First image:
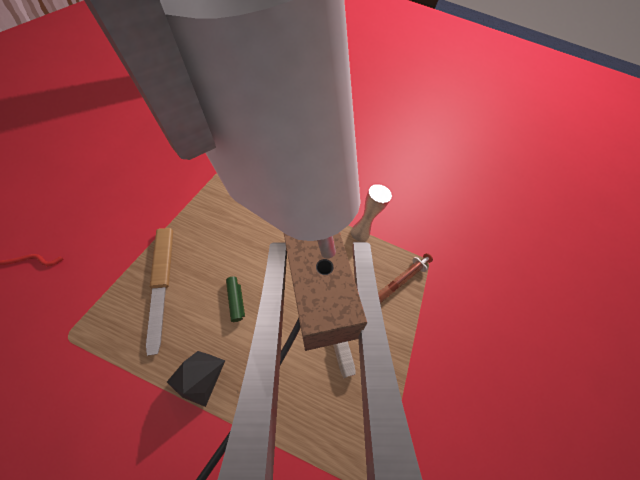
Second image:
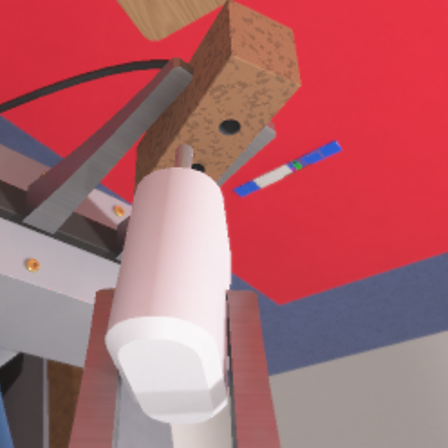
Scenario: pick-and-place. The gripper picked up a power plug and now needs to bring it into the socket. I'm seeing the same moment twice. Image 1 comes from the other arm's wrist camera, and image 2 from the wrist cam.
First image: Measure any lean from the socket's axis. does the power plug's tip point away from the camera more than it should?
no
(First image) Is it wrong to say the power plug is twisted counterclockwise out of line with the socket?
No
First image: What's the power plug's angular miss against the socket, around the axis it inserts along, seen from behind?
36 degrees counterclockwise
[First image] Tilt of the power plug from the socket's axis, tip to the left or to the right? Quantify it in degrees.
Right, 10°
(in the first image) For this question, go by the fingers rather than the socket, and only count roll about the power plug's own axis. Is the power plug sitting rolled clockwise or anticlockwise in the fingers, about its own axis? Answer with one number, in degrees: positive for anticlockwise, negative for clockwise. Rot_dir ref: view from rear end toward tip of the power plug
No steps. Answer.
+10
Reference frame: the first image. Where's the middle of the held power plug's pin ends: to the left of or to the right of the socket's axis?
Left
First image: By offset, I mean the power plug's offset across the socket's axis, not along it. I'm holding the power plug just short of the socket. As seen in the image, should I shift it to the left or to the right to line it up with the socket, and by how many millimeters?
To the right, 4 mm
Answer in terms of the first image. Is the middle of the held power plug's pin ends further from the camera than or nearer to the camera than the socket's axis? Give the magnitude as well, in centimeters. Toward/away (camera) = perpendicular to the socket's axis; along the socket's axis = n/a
Nearer, 0.4 cm
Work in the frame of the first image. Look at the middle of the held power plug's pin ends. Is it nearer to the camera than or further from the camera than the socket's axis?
Nearer
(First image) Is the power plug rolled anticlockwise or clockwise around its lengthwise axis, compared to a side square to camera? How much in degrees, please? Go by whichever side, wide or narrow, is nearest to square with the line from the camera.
Anticlockwise, 32°
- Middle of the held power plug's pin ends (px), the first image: [305, 238]
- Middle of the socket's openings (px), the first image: [318, 242]
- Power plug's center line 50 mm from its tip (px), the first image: [244, 60]
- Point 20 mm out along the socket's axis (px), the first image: [319, 206]
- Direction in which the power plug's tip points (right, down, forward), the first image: [0.17, 0.60, 0.79]
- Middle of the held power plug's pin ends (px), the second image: [190, 178]
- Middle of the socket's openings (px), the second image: [211, 149]
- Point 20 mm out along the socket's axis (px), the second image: [213, 207]
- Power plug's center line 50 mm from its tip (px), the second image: [174, 332]
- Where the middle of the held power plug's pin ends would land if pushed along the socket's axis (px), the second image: [190, 151]
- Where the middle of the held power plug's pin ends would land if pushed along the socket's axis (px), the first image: [306, 253]
